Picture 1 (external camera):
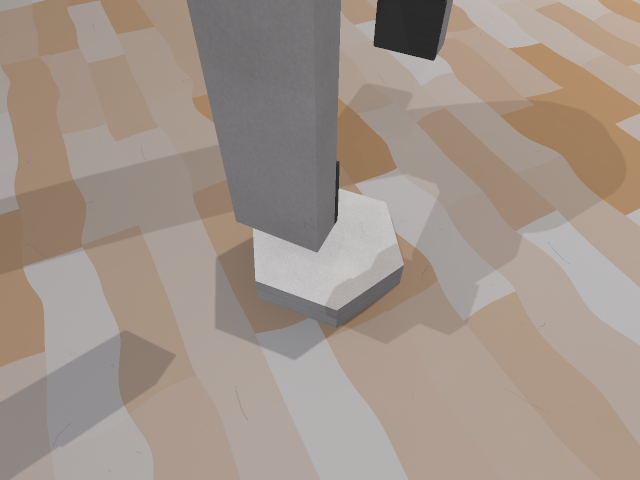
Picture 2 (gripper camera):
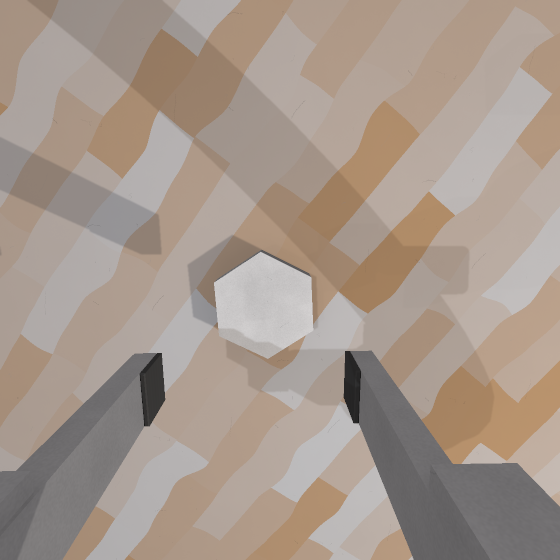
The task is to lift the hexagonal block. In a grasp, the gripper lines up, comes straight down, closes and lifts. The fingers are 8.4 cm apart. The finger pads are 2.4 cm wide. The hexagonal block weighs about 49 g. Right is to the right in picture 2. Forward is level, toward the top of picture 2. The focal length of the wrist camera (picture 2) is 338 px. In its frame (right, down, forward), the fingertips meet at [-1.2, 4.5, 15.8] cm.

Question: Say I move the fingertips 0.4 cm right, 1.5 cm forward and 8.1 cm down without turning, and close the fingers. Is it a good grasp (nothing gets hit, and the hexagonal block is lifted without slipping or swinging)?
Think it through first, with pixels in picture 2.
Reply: Open fingertips: [205, 301] and [326, 300]
Their height above the table: 0.7 cm
Way in: clear.
The fingers overlap it by 0.8 cm from their tips.
Width at the pads: 6.4 cm
Once gripped, the pads press on it head-on.
Weight: about 49 g
Center of mass: [264, 304], 0.2 cm horizontally from the middle of where it's gripped
The pads can hold that.
Answer: Yes
